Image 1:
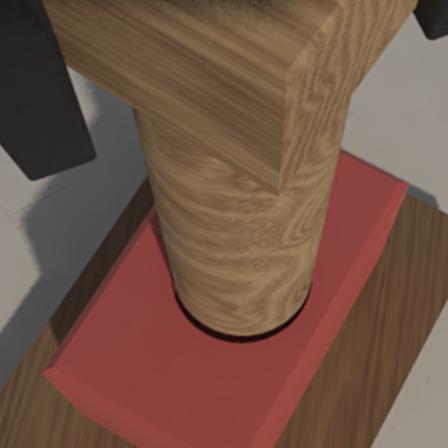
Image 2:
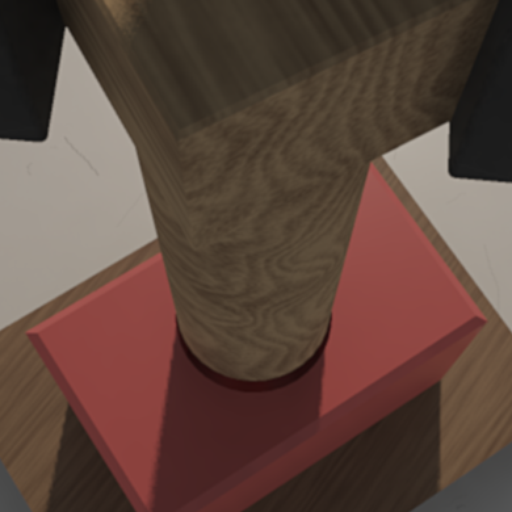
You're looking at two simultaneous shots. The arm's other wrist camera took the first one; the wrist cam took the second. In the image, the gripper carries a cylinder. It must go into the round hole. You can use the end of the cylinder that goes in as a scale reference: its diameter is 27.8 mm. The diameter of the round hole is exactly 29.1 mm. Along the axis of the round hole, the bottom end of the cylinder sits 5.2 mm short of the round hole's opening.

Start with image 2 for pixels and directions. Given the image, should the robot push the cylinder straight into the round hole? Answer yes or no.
Yes. It's lined up and straight, so guide it straight in.
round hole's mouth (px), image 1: (241, 274)
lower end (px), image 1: (242, 268)
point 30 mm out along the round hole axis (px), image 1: (241, 219)
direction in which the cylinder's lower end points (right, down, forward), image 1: [-0.04, 0.33, 0.94]
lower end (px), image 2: (253, 305)
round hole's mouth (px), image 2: (254, 316)
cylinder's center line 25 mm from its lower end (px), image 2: (254, 258)
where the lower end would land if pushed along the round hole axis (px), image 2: (253, 314)
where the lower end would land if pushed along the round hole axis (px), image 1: (243, 276)
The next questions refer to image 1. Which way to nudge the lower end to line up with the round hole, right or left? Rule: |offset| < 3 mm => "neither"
neither
